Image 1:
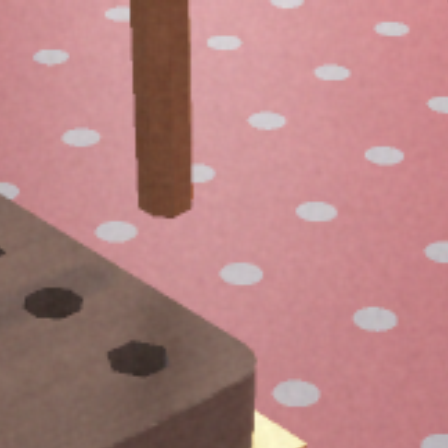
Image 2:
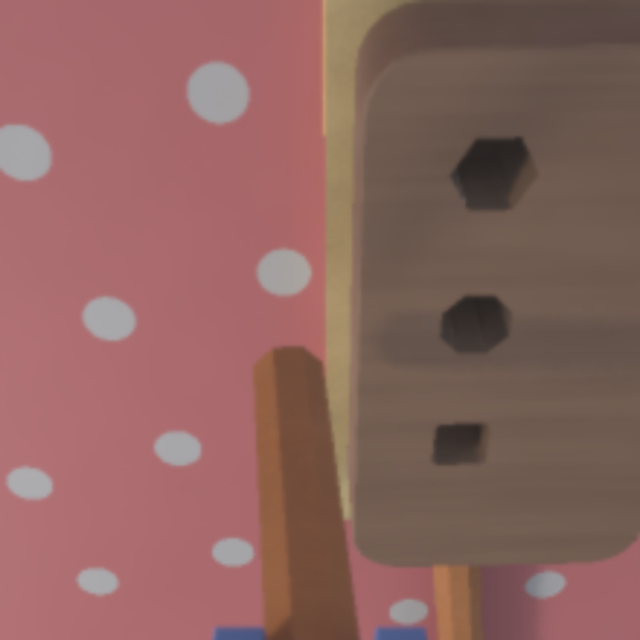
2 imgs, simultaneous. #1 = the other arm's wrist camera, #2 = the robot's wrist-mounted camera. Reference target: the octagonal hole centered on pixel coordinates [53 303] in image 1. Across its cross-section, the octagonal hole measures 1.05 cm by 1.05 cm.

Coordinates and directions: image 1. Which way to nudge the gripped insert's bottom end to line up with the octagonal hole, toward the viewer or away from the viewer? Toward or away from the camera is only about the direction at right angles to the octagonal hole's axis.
Toward
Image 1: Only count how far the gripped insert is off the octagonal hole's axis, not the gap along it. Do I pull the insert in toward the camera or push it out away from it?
Pull it in toward the camera, 18.4 mm.
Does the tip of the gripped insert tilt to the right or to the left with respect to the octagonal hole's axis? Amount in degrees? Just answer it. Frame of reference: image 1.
Right, 2 degrees
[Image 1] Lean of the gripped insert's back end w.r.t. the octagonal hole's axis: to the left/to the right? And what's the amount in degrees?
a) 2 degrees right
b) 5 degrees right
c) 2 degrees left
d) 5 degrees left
c
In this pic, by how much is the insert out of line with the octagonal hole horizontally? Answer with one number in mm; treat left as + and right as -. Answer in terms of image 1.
-21.1 mm
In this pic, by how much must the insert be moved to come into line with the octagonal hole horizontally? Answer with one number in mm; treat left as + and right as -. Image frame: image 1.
+21.1 mm
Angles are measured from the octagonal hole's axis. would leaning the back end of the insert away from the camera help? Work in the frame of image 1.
yes
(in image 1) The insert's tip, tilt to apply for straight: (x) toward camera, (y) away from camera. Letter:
x
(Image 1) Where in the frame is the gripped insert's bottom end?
(165, 204)
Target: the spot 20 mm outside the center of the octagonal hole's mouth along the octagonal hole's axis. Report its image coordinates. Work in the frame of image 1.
(47, 202)
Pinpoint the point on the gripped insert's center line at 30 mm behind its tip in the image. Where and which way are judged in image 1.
(161, 52)
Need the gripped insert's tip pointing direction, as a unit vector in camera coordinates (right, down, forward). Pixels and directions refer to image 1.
[0.01, 0.69, 0.72]
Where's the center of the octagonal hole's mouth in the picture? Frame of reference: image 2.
(475, 325)
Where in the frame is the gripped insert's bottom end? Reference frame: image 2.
(288, 373)
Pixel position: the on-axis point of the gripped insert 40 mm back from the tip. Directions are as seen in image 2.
(306, 585)
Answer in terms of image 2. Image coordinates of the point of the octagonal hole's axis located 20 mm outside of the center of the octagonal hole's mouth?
(496, 411)
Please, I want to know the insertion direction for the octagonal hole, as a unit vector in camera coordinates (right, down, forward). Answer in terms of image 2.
[-0.02, -0.68, 0.73]
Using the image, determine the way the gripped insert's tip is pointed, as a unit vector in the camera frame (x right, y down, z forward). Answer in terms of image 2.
[-0.08, -0.66, 0.74]
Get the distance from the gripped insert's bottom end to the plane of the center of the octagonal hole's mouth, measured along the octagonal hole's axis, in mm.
9.3 mm
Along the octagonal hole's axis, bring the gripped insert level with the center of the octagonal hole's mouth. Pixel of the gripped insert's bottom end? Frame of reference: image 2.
(288, 334)
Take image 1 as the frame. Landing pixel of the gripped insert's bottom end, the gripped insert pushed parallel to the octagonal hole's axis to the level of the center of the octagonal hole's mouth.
(165, 249)
